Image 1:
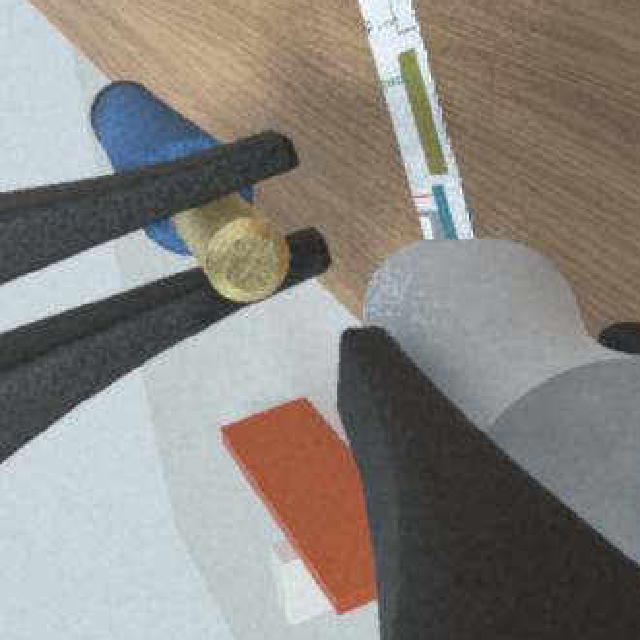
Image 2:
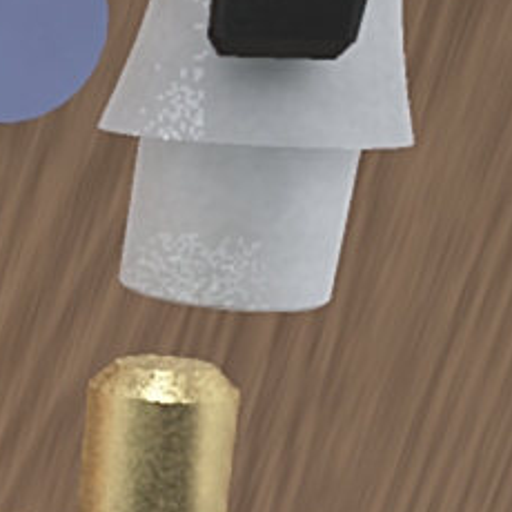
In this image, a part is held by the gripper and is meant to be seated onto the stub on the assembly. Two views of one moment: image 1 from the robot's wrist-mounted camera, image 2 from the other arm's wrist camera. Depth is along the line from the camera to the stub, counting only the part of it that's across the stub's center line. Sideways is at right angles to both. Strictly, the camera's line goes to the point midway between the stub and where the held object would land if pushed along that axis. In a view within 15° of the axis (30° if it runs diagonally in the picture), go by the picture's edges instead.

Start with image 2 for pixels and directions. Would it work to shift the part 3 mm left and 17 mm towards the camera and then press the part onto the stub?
No. Swing the part's back end 3.3 deg left and 4.0 deg away from the camera, pivoting on its leading end. Then make that move, and guide it straight on.
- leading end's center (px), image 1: [432, 305]
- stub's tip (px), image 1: [250, 263]
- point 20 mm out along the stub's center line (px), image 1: [304, 326]
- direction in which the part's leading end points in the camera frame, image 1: [-0.02, -0.29, 0.96]
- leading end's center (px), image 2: [220, 291]
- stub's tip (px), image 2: [165, 363]
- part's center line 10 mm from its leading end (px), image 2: [247, 140]
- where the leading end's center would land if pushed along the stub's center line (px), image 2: [216, 324]
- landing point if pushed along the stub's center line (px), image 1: [423, 298]
